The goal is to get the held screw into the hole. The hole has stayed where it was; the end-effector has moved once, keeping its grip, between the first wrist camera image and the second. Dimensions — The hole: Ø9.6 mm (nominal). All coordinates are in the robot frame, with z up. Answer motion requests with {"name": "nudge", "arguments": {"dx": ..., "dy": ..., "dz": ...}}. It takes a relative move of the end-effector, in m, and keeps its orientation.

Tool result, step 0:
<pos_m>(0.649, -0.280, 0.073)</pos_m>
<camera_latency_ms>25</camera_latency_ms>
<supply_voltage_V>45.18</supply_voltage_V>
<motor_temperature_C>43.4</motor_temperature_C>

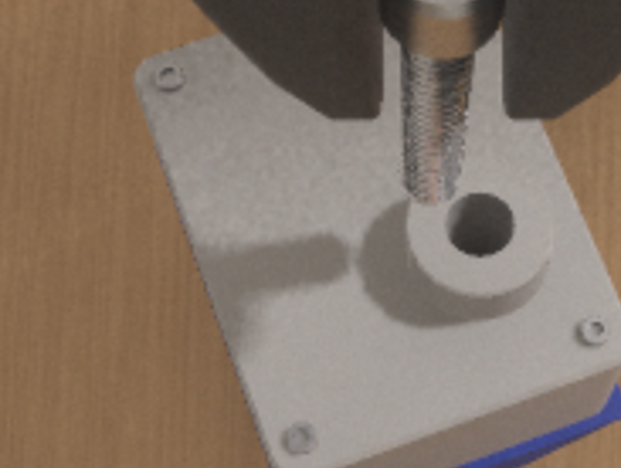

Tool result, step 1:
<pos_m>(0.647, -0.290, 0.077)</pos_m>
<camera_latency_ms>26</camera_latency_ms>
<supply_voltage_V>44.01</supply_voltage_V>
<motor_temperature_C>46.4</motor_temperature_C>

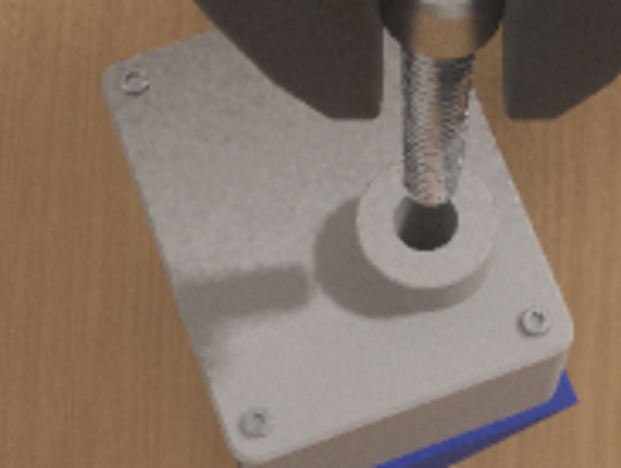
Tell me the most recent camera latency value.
26 ms

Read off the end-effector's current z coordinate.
0.077

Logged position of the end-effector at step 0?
(0.649, -0.280, 0.073)
